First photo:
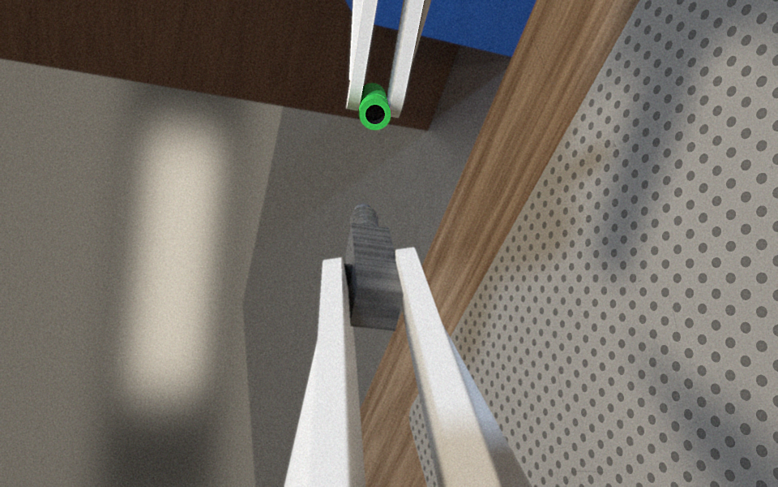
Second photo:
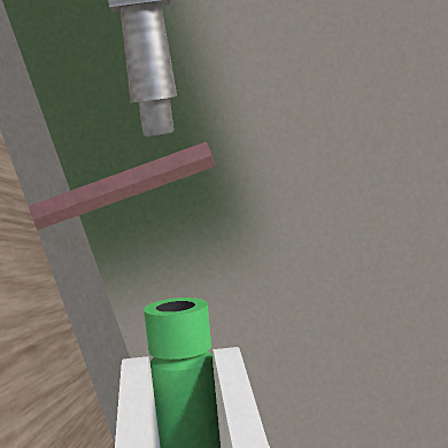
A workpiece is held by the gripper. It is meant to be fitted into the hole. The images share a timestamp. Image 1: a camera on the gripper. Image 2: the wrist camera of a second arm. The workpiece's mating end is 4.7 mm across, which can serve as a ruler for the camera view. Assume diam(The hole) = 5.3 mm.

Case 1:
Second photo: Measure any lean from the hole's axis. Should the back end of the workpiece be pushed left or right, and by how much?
Right, 2°
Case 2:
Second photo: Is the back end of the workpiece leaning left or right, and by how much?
Left, 2°
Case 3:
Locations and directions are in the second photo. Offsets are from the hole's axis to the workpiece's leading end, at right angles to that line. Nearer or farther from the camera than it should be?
farther
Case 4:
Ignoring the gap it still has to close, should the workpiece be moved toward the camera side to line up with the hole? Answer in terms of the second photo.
Yes
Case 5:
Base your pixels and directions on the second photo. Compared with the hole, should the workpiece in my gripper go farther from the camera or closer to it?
It should go closer to the camera.
